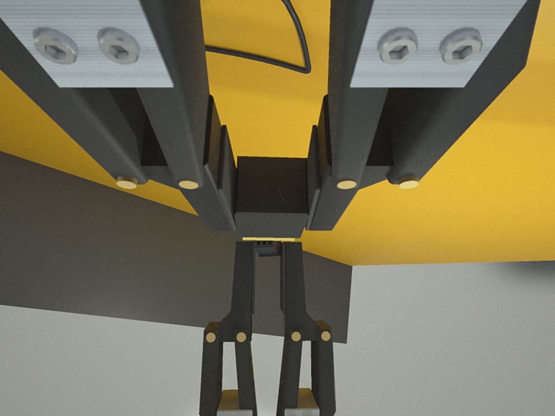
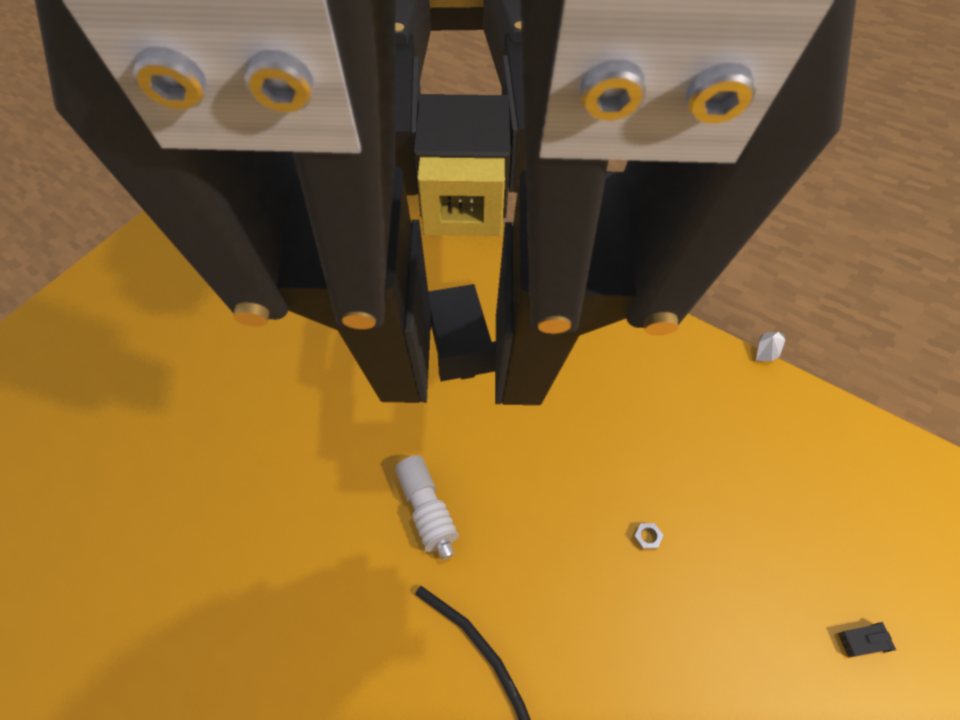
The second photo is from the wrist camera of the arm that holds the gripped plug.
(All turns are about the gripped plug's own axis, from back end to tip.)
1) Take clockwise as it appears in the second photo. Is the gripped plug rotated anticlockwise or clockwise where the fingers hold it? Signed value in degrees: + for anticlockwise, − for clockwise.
-0.1
